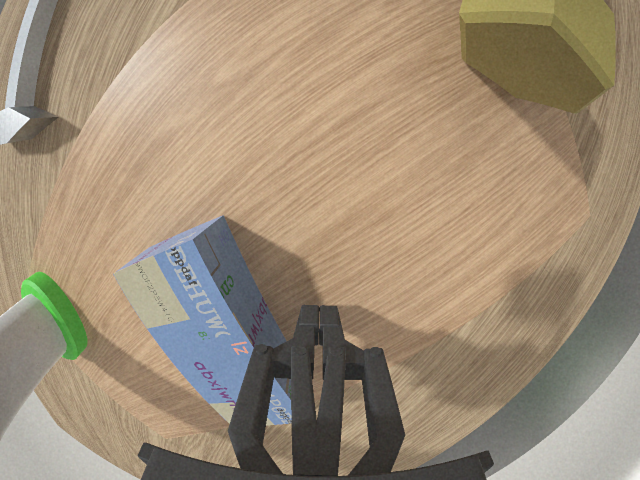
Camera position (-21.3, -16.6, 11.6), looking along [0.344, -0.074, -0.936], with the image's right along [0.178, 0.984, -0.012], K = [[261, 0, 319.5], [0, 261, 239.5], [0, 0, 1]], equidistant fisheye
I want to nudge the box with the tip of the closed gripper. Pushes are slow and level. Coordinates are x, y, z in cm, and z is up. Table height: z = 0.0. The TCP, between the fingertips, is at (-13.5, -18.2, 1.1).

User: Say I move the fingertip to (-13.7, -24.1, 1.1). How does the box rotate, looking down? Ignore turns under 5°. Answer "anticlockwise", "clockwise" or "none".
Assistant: anticlockwise

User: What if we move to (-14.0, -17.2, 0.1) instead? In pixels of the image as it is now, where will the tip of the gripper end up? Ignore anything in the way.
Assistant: (336, 293)
